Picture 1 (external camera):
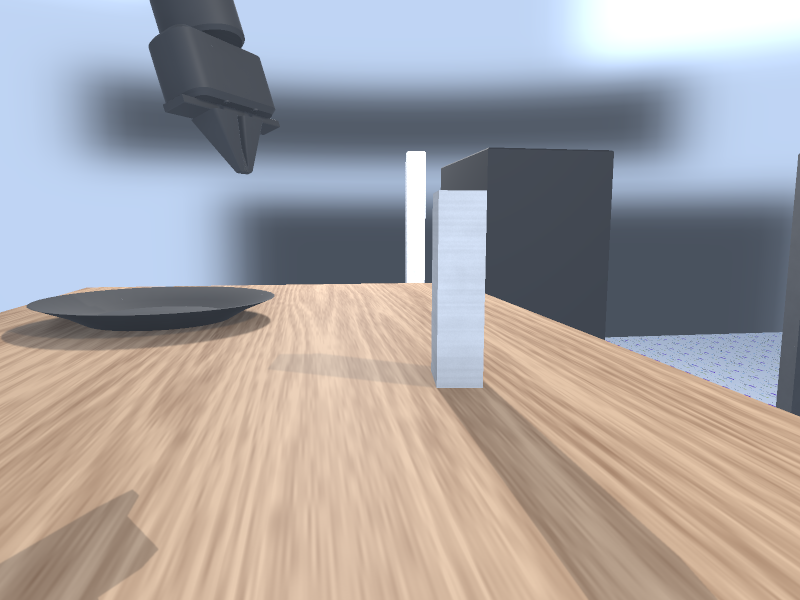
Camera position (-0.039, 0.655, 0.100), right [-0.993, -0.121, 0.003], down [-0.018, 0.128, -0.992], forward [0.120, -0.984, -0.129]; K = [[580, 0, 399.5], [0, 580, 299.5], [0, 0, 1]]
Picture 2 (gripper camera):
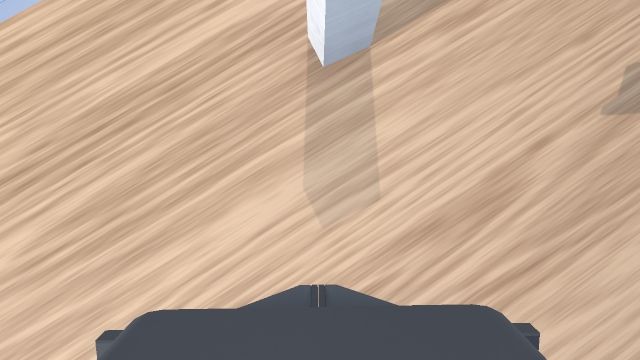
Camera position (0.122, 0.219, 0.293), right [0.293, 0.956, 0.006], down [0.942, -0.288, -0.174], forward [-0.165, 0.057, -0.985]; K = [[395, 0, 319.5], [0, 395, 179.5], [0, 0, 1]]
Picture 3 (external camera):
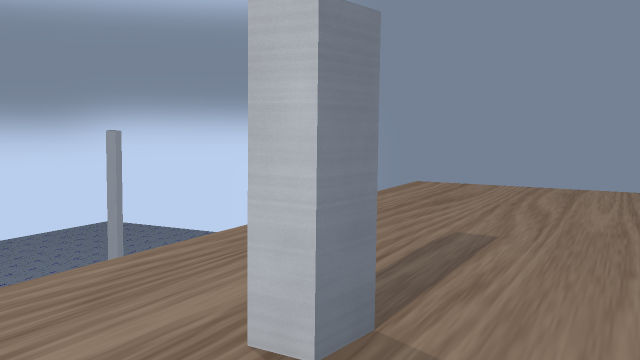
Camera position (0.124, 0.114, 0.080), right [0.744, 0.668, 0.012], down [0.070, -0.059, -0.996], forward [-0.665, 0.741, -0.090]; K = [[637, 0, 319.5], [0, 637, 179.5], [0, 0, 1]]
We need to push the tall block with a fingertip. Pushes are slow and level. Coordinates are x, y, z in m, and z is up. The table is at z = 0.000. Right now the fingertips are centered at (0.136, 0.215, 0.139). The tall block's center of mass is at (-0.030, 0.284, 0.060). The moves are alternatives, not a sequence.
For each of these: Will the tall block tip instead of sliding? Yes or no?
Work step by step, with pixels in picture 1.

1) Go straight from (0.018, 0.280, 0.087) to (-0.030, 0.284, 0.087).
Center of mass: (457, 287)
Path: (383, 244) to (456, 245)
The push is 0.087 m up, and the edge of the base is 0.015 m past the center of mass.
Tipping takes table friction over about 0.2, and most tables have more.
Answer: Yes

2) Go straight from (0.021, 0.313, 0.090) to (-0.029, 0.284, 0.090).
Center of mass: (457, 287)
Path: (369, 242) to (456, 241)
The push is 0.090 m up, and the edge of the base is 0.017 m past the center of mass.
Tipping takes table friction over about 0.2, and most tables have more.
Answer: Yes
